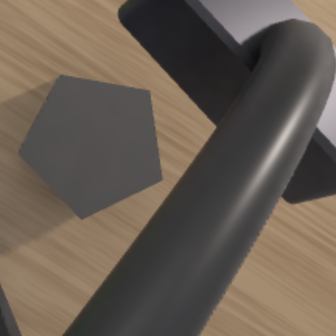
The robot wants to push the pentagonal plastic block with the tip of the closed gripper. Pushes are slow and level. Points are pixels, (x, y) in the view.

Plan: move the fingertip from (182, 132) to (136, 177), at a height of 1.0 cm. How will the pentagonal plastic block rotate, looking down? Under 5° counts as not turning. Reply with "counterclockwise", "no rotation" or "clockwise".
clockwise
